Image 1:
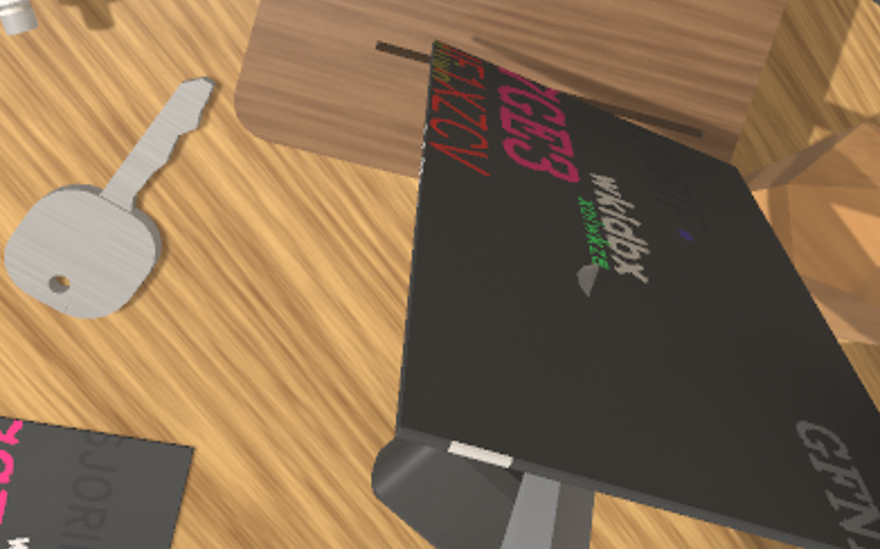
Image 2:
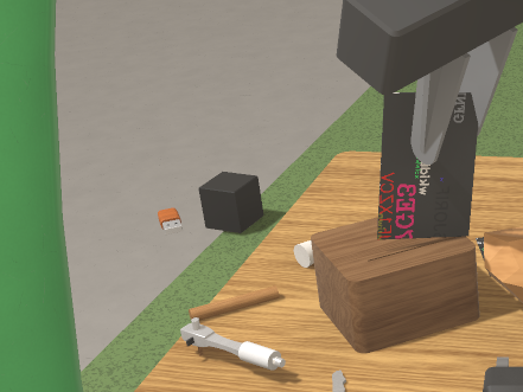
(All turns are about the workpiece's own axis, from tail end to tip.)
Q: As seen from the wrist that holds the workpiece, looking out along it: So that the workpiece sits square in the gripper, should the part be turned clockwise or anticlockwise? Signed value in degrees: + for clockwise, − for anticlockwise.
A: -31
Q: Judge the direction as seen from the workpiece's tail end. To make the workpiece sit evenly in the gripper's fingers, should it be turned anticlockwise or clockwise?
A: anticlockwise
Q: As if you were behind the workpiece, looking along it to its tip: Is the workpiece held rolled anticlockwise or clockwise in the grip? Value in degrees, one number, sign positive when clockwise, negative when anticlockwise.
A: 31
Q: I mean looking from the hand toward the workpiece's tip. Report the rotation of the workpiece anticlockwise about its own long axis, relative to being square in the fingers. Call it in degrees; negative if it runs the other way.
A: -31
